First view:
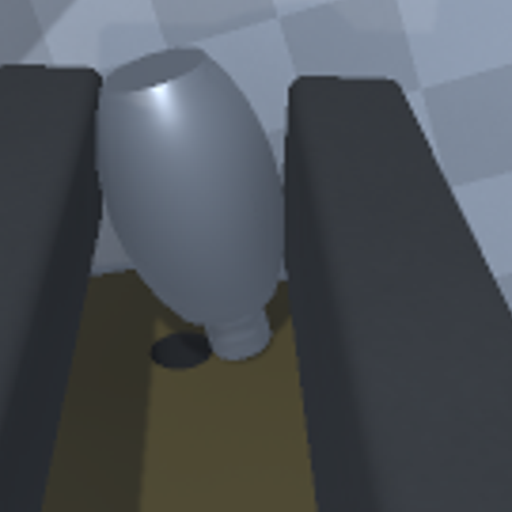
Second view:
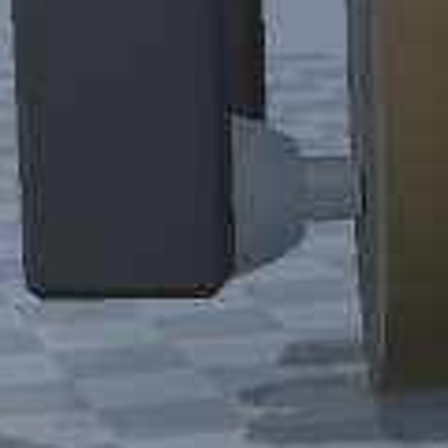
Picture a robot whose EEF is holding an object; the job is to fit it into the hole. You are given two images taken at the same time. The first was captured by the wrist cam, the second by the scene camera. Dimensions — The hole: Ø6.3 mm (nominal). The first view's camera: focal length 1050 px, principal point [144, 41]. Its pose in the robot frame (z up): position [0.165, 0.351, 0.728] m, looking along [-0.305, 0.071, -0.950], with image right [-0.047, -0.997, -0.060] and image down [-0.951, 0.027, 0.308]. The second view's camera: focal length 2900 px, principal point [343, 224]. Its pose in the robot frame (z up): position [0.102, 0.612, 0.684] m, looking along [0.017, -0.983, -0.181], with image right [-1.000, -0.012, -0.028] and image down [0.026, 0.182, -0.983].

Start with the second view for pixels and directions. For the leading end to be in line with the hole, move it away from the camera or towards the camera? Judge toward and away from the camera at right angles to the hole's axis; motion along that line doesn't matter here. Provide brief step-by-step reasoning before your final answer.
The second view: leading end at [352, 186], hole at [364, 199]
The first view: leading end at [241, 341], hole at [181, 350]
Let g be the gap along the axis, d the offset away from the second view's camera, and s the offset downward in the second view
s ≈ -1.2 mm
In the second view it looks 1.0 mm out along the axis: 1.0 g + 0.06 d = 1.0
In the first view it looks 5.9 mm across the axis (right is positive): 1.0 d - 0.08 s = 5.9
Solving: g = 0.7 mm, d = 5.8 mm
=> towards
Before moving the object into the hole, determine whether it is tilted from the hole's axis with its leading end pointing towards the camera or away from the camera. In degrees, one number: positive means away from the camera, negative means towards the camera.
10
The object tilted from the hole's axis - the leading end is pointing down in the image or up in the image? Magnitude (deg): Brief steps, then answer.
Leading end at [352, 186]
10 mm back along its center line: [246, 194]
If it were straight, that would be at [243, 190]
The difference has a component of 4.0 px down in the image
At about 10.95 px/mm, that's 4.0 / 10.95 = 0.4 mm
Its back end leans asin(0.4 / 10) = 2° that way, so its leading end points up in the image
=> up, 2 degrees
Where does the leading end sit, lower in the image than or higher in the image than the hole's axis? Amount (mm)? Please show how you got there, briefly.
Leading end at [352, 186], hole at [364, 199]
Gap along the axis ≈ 0.7 mm
Pushed straight in, it lands at [360, 186]
Its miss has a component of 13.3 px up in the image
Scale that way ≈ 11.01 px/mm
Offset = 13.3 / 11.01 = 1.2 mm
=> higher, 1.2 mm
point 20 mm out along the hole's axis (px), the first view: [159, 165]
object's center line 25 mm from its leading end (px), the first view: [167, 111]
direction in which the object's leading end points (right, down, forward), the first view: [0.30, 0.92, 0.27]
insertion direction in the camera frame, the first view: [0.12, 0.95, 0.30]
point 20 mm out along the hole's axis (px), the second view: [141, 207]
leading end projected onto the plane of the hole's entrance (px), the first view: [242, 347]
